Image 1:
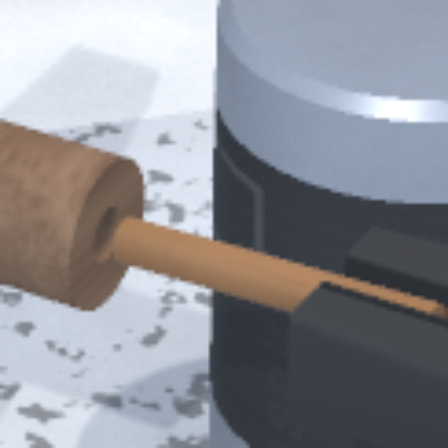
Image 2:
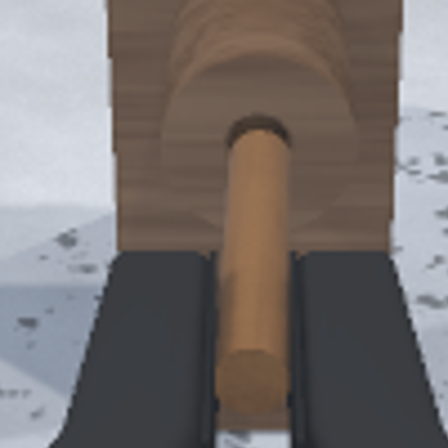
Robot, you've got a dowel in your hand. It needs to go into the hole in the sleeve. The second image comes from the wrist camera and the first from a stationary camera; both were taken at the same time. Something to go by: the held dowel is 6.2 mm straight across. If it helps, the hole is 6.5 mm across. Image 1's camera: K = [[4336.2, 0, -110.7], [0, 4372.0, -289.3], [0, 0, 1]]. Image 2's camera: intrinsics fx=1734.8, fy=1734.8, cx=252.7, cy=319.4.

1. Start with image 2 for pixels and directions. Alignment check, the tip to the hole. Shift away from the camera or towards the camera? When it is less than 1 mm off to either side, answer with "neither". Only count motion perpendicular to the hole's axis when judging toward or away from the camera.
neither
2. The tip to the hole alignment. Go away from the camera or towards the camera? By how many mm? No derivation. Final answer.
0.0 mm
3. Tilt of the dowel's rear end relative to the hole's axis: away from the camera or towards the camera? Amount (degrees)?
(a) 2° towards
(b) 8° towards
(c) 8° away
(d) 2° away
a
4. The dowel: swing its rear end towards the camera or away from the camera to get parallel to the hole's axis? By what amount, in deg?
2° away
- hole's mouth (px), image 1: [107, 234]
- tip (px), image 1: [124, 239]
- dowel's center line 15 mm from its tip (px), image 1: [225, 268]
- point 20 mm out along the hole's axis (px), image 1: [243, 276]
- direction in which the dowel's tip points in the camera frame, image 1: [-0.84, -0.18, 0.51]
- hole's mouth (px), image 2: [259, 147]
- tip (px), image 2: [259, 158]
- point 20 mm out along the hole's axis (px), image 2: [259, 239]
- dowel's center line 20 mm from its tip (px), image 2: [256, 244]
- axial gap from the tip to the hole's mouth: 2.6 mm
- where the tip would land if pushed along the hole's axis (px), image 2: [259, 147]
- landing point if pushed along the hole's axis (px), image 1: [107, 234]
